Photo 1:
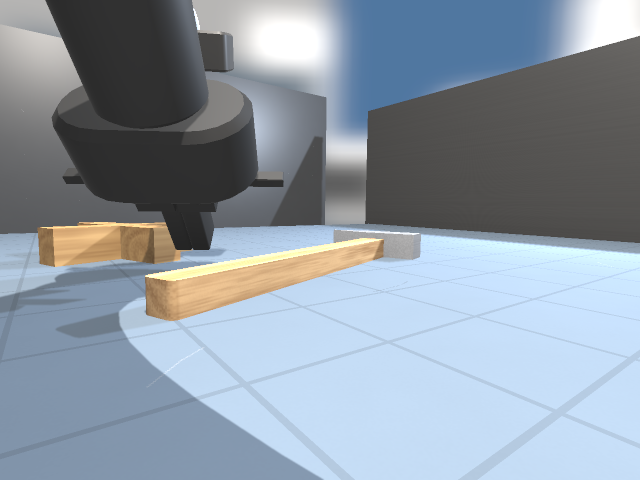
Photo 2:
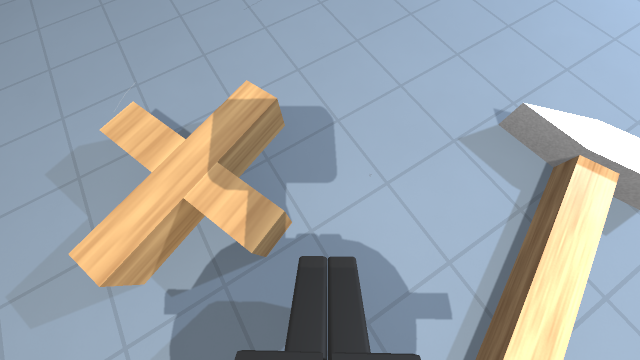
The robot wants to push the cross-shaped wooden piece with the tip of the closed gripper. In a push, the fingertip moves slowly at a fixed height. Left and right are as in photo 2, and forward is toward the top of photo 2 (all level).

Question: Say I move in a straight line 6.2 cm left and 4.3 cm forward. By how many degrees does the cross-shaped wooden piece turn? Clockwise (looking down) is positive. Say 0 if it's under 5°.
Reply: 0

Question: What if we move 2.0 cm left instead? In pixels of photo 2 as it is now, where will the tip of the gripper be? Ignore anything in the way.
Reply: (281, 275)

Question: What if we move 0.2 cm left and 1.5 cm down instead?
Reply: (323, 275)
